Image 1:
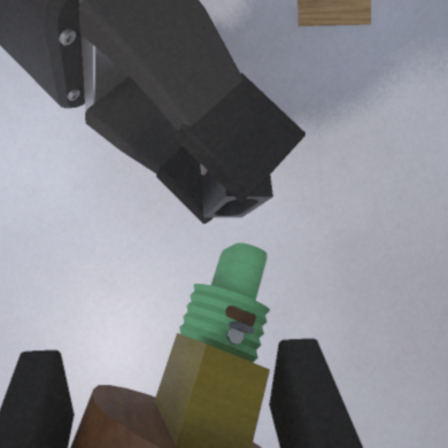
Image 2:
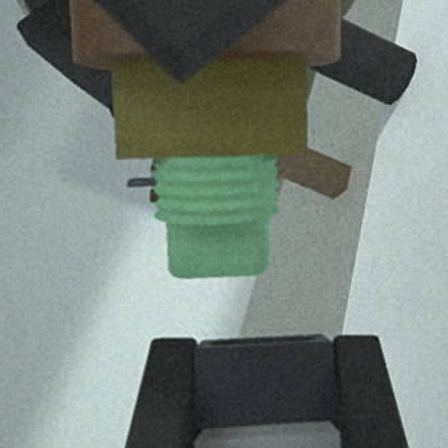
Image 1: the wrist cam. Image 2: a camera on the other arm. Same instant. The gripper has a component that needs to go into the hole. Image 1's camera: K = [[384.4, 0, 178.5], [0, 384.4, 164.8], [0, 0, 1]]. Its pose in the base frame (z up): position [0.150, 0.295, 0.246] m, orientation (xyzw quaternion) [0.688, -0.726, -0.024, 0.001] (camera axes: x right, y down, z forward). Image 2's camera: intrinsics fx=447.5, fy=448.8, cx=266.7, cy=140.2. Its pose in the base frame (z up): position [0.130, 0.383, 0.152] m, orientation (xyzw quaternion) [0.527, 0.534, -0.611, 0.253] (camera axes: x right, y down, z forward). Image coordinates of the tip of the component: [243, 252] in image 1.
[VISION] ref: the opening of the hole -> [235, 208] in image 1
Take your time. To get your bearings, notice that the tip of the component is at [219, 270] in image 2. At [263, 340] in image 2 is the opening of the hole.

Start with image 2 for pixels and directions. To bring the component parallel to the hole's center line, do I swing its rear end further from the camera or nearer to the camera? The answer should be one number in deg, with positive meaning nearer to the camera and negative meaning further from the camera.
-22.4

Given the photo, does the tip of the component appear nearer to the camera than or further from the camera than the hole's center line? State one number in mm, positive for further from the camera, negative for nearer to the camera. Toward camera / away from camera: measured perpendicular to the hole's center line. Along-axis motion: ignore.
-1.6

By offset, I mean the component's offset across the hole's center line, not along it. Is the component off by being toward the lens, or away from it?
Toward the lens, 1.6 mm.

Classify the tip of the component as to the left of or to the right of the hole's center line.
Left

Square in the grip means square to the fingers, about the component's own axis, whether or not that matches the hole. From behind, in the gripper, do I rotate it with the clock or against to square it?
against

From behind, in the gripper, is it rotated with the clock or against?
with

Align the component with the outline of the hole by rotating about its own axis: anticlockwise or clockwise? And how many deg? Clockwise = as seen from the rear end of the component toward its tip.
0.1 degrees clockwise
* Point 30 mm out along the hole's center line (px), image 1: [244, 310]
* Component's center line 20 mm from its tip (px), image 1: [222, 325]
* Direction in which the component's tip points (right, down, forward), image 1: [0.34, -0.86, 0.38]
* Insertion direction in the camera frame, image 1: [-0.04, -0.94, 0.34]
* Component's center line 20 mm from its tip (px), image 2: [216, 178]
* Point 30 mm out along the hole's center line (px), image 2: [257, 200]
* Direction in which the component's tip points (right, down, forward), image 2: [0.02, 1.00, 0.09]
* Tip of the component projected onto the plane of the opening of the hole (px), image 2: [220, 343]
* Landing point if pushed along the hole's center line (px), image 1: [238, 200]
